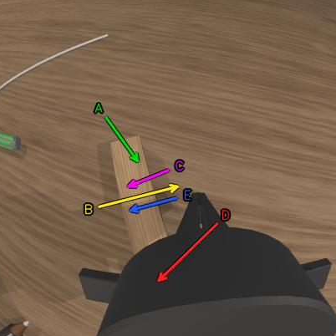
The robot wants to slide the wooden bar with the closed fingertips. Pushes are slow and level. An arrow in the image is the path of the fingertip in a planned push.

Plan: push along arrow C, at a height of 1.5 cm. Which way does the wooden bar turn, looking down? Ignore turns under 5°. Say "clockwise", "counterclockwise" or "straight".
counterclockwise
